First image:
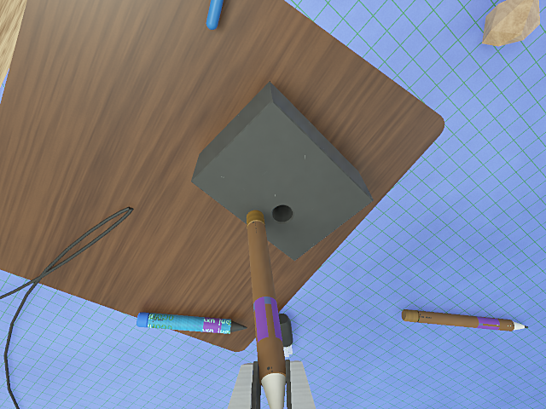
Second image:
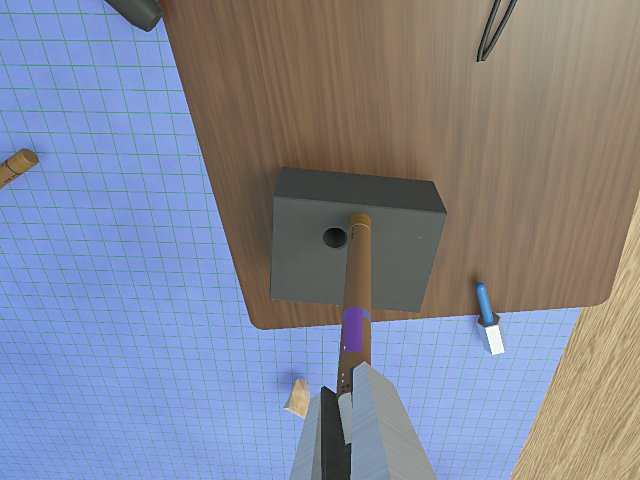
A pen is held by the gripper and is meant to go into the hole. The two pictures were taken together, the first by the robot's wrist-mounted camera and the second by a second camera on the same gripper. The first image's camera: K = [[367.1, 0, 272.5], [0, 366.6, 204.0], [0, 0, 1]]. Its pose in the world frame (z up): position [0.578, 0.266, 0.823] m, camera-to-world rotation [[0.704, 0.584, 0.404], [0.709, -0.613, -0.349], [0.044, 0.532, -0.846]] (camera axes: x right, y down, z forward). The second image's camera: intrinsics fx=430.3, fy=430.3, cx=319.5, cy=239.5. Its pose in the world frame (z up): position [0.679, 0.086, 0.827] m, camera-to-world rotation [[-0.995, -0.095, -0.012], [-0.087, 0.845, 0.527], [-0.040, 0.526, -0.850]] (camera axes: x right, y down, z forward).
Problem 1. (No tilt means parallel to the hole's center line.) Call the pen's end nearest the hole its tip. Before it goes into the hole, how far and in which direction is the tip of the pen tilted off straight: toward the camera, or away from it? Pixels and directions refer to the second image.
1.5° toward the camera
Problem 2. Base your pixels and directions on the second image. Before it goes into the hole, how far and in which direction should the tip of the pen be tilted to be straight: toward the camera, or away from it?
1.5° away from the camera
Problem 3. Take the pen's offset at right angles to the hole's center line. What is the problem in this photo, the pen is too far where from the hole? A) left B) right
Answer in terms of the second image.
B
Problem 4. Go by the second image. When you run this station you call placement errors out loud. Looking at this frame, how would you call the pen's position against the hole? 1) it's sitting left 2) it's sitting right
2
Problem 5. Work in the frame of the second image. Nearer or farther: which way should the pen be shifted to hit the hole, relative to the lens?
Farther
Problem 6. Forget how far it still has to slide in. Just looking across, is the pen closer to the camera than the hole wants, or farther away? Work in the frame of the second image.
closer
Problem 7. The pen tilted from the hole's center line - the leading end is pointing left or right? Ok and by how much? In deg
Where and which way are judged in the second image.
3.3 degrees right
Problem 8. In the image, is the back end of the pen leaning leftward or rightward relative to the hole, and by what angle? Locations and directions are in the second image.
Leftward, 3.3°
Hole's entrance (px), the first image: (282, 214)
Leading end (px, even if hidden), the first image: (254, 216)
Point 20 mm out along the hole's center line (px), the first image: (285, 235)
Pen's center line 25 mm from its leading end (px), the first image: (258, 244)
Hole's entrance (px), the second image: (334, 238)
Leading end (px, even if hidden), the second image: (360, 220)
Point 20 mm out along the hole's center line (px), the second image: (334, 262)
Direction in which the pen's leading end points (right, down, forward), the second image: [0.10, -0.55, 0.83]
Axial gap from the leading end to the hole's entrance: 0.4 mm
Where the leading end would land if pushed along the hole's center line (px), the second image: (360, 220)
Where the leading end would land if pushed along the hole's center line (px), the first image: (254, 215)
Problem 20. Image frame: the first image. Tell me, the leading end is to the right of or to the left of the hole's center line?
Left
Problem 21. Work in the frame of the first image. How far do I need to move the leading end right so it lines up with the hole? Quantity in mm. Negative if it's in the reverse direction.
+15.6
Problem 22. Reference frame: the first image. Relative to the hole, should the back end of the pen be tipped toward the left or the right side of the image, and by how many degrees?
Toward the left side, 3.5 degrees
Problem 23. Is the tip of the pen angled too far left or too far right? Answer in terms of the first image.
Too far left
